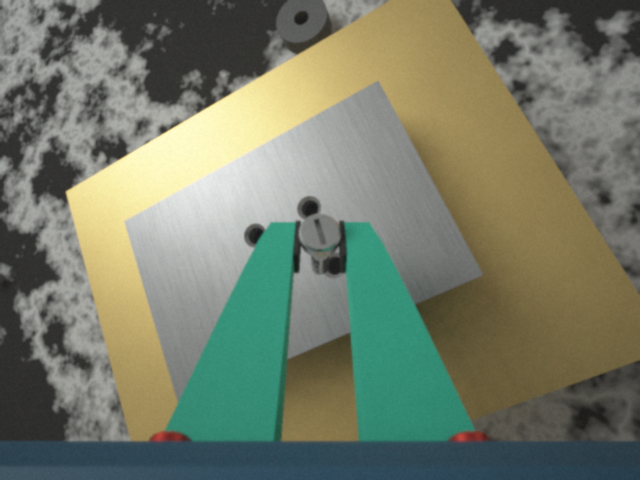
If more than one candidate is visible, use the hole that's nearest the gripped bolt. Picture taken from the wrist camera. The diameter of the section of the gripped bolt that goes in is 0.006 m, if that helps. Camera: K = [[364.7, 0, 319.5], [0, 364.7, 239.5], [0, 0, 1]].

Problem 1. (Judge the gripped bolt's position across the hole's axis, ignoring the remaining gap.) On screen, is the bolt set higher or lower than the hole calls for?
lower
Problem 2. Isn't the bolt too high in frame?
No
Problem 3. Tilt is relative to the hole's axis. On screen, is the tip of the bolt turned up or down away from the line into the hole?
down
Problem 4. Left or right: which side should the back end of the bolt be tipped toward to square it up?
Left
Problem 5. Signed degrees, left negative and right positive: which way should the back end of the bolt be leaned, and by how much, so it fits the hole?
-14°
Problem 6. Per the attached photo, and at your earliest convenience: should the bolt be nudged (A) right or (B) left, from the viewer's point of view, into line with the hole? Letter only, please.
A
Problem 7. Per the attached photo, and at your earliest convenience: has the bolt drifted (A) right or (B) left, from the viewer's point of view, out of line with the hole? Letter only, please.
B
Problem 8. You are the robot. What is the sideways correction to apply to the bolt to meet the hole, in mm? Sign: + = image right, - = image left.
+1.7 mm
